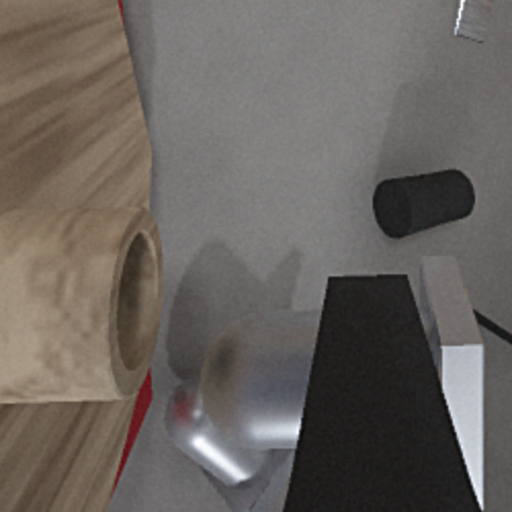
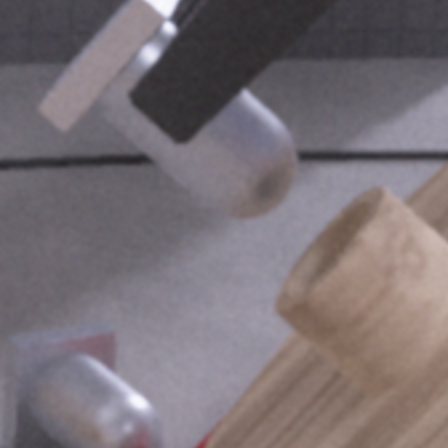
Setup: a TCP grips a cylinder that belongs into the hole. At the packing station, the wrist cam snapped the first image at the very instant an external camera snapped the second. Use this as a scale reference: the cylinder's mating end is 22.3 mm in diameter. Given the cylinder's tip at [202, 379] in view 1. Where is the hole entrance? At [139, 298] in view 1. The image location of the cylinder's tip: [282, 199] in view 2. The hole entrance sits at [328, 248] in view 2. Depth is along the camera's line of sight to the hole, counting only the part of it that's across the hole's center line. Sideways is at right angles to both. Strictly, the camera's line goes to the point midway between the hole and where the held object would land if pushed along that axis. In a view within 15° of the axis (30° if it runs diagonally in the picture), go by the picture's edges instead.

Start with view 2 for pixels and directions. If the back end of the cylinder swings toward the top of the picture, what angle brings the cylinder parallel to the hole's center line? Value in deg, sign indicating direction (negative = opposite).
0.0

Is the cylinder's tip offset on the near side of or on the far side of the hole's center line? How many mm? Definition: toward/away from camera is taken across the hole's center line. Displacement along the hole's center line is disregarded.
18.1 mm to the far side

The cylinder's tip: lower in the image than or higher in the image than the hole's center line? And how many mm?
1.2 mm higher
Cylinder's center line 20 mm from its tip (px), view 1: [312, 375]
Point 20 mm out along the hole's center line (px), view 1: [254, 294]
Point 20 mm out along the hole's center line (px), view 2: [248, 177]
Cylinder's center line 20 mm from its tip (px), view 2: [206, 131]
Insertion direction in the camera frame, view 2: [0.75, 0.66, 0.01]
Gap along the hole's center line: 9.3 mm
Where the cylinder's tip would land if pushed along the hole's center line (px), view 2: [317, 230]
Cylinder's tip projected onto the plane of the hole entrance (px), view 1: [151, 380]
